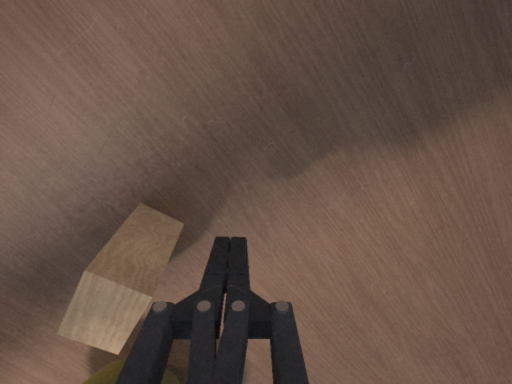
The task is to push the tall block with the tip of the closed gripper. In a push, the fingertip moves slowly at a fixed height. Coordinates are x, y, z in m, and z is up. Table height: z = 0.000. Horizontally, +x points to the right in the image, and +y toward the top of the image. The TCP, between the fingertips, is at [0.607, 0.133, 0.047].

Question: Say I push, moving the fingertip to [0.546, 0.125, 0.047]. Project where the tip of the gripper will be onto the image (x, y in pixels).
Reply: [112, 260]

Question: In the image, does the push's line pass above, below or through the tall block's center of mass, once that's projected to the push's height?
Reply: Above it

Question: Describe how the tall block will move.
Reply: It slides, and turns counterclockwise by about 25° (seen from above).

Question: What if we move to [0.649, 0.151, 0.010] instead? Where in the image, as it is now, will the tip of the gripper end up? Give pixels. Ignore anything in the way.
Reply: [303, 183]

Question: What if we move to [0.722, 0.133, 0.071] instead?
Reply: [494, 278]
